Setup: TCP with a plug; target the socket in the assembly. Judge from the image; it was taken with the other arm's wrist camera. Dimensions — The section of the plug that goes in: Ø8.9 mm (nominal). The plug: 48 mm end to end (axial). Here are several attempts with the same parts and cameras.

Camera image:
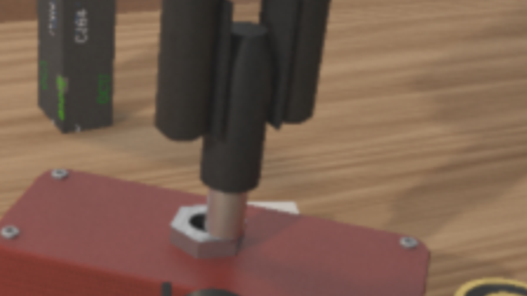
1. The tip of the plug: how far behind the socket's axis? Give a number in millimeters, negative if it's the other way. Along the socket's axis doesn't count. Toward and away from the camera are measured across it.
-5.3
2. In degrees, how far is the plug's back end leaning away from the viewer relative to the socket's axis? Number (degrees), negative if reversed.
0
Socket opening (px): (208, 222)
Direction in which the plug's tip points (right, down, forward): [-0.07, 0.83, 0.55]

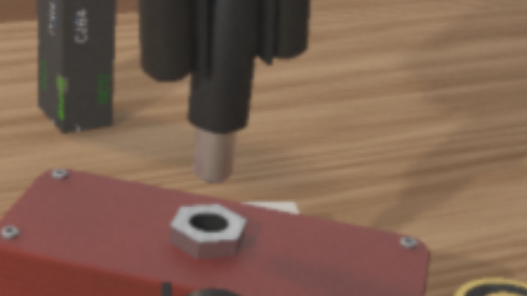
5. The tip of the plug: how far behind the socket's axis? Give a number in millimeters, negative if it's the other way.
-0.1
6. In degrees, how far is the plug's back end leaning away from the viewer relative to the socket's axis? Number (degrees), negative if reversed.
0
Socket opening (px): (208, 222)
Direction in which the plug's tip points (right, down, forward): [-0.07, 0.83, 0.55]

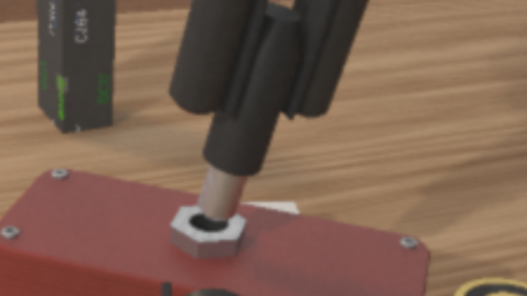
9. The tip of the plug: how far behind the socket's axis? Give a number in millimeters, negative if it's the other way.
-5.9
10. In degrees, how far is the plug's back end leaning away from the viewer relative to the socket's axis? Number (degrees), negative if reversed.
-2
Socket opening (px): (208, 222)
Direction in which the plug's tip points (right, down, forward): [-0.24, 0.79, 0.57]

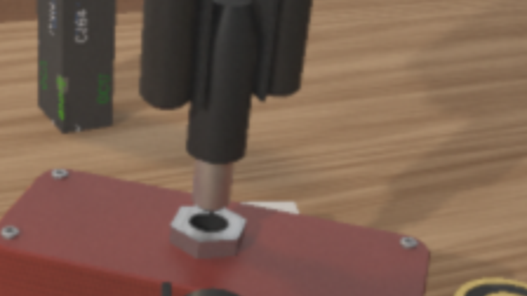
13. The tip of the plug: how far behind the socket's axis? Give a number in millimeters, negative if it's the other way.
0.0
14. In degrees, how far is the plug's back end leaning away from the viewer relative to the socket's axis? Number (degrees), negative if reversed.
0
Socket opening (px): (208, 222)
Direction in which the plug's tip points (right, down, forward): [-0.07, 0.83, 0.55]
